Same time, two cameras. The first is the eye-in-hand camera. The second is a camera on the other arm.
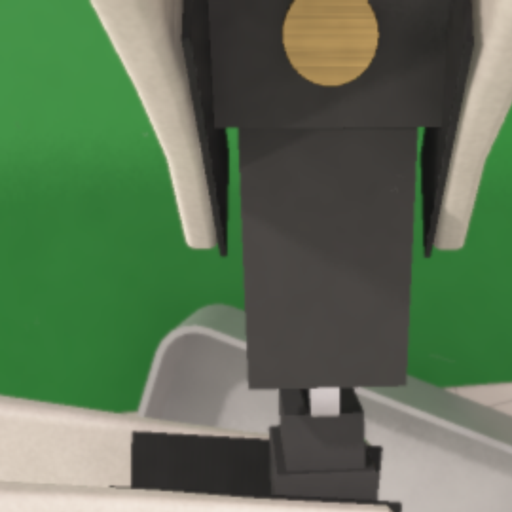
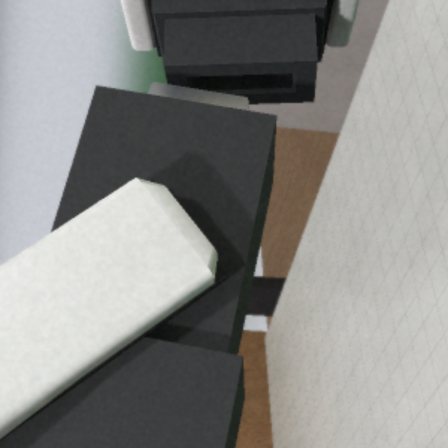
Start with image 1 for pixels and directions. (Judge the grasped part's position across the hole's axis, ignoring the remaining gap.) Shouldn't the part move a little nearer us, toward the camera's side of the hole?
No
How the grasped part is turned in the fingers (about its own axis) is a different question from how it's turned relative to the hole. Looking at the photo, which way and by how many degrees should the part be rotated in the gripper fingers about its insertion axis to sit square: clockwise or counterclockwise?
clockwise, 3°
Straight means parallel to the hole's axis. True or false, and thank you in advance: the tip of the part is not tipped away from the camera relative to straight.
False
